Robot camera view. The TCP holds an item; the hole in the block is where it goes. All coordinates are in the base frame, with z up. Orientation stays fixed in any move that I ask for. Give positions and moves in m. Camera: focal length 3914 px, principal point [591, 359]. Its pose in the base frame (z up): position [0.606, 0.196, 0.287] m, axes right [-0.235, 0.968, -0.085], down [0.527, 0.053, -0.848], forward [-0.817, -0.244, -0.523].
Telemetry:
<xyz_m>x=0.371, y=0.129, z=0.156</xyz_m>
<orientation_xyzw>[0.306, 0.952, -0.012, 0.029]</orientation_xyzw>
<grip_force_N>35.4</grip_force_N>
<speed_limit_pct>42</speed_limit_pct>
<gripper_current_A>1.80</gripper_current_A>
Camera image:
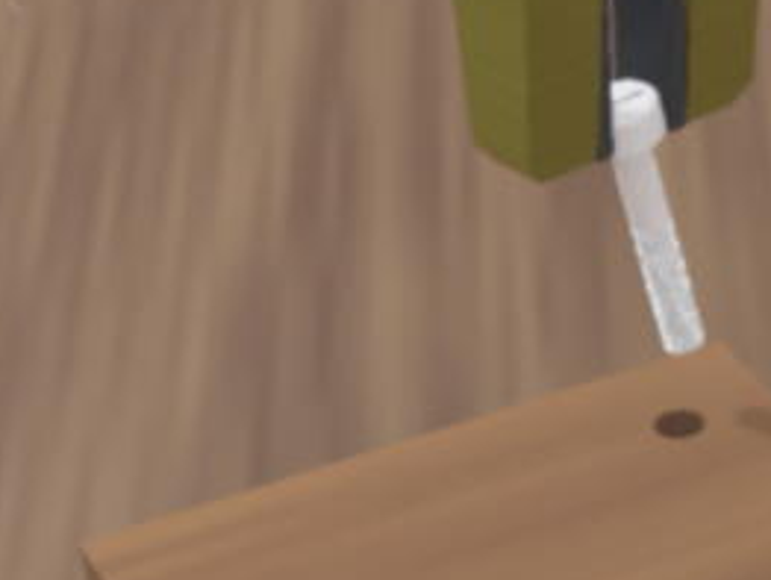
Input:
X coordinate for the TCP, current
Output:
0.371 m
